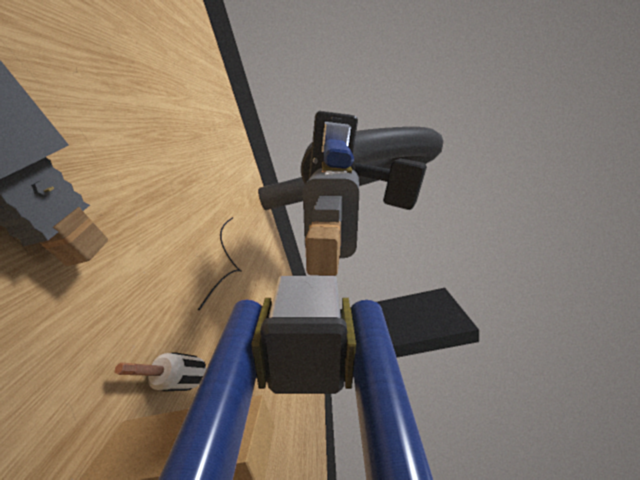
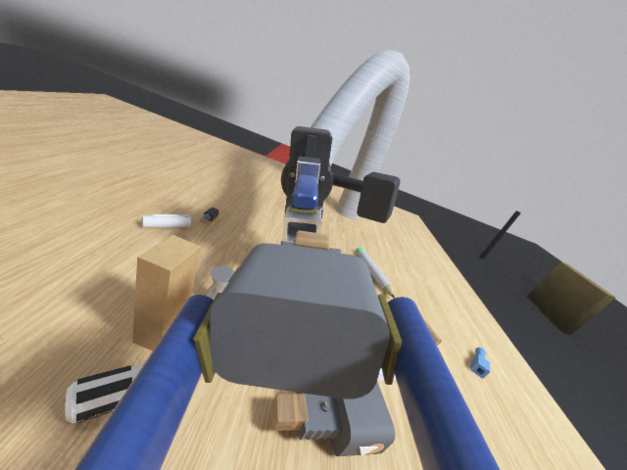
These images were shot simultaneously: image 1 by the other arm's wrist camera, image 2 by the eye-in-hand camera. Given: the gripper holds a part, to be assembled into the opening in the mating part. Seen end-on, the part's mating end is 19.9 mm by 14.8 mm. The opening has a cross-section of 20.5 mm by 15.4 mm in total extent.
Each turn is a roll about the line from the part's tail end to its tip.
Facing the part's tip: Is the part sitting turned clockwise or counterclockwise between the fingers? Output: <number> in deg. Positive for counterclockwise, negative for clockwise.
7.3
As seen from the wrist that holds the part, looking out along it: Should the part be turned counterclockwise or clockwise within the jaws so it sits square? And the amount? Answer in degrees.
7.3 degrees counterclockwise
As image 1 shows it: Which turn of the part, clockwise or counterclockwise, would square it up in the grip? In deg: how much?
7.3 degrees clockwise
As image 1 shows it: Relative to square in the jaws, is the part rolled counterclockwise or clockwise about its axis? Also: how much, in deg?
7.3 degrees counterclockwise
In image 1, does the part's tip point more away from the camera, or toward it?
Toward
